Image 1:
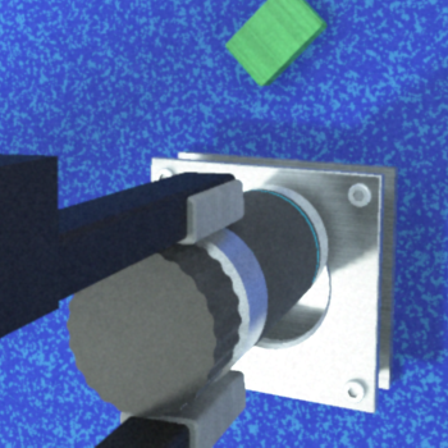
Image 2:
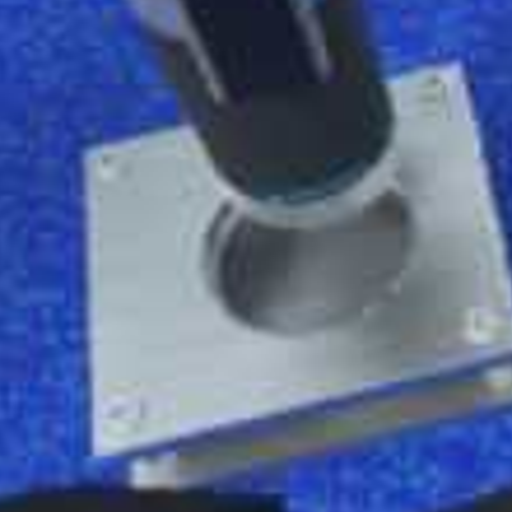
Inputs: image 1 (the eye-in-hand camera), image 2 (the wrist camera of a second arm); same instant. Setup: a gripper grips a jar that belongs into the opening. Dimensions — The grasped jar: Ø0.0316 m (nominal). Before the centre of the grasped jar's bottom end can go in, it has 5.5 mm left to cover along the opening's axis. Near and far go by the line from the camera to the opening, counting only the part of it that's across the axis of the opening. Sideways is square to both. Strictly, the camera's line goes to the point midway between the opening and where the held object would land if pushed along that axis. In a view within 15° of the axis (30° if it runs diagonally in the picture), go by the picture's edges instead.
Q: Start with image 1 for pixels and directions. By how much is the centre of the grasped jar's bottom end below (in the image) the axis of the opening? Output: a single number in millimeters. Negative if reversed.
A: -12.7
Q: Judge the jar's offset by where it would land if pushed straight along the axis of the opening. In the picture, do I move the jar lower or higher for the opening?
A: Move it lower in the picture.
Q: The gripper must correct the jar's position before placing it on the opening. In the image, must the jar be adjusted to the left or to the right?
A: To the left
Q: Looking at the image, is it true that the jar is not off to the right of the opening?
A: No
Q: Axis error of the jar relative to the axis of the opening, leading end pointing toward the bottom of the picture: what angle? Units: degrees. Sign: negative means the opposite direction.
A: -1
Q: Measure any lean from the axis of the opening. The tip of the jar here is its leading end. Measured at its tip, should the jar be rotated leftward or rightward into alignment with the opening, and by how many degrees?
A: Rightward, 2°
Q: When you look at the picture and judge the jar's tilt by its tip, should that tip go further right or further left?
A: The tip should go further right.
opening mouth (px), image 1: (267, 282)
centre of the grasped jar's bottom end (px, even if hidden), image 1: (273, 241)
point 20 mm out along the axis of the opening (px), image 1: (238, 301)
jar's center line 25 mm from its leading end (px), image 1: (240, 264)
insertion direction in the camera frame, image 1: [0.35, 0.01, 0.94]
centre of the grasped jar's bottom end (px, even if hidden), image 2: (314, 159)
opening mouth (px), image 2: (310, 240)
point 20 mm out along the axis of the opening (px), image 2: (275, 174)
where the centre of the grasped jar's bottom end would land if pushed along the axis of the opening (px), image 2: (323, 177)
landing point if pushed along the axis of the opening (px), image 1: (280, 237)
